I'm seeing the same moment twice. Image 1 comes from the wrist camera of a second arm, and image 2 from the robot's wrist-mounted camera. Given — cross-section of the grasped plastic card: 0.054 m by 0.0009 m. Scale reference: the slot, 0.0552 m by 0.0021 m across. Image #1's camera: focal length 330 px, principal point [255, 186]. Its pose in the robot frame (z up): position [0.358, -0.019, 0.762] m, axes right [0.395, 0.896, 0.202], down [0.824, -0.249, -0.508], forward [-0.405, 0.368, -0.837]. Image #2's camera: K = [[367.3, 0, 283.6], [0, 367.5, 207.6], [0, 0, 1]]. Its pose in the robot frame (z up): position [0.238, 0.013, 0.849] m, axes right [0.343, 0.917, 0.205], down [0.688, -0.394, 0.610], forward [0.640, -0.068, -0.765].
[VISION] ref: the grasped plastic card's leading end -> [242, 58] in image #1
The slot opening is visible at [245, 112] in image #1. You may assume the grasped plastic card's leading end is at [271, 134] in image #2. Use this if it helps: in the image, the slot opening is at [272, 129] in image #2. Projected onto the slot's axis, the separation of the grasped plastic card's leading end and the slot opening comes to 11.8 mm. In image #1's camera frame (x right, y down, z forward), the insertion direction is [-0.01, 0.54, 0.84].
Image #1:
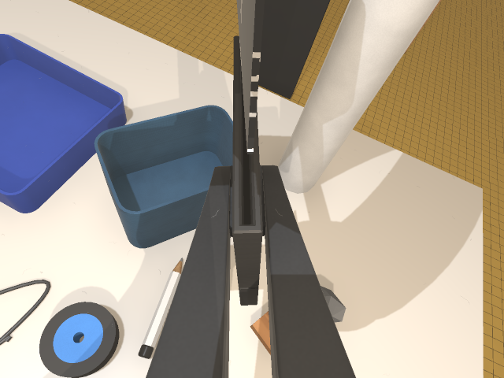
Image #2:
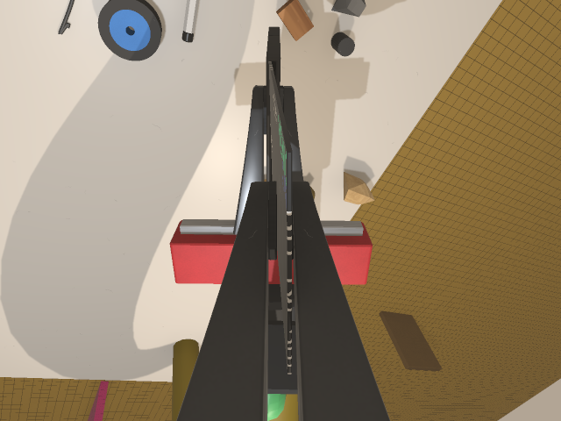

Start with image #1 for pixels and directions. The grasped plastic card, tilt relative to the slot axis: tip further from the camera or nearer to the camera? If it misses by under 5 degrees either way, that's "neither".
nearer
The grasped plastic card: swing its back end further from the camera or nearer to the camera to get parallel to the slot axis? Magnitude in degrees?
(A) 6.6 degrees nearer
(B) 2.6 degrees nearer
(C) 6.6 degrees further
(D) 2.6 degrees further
A
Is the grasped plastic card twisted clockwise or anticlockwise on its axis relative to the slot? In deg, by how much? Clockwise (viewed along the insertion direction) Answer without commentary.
anticlockwise, 1.7 degrees
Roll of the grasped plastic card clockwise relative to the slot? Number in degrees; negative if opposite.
-1.7
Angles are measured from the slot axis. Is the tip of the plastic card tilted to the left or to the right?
The tip is tilted to the left.
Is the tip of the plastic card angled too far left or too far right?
Too far left
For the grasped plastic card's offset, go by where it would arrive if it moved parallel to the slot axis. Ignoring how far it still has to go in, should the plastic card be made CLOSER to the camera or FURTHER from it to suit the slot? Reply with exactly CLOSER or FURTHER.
CLOSER
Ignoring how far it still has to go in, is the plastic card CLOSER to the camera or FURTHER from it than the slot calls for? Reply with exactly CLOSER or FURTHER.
FURTHER
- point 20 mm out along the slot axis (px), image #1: [243, 29]
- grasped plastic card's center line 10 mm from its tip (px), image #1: [244, 5]
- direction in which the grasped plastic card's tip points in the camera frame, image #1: [-0.06, 0.63, 0.78]
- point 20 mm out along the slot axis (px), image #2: [272, 152]
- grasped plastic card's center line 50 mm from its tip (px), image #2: [279, 195]
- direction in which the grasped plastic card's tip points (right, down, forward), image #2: [-0.07, -0.50, 0.86]
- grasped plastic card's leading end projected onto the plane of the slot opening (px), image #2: [272, 122]
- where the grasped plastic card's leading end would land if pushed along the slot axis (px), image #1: [243, 102]
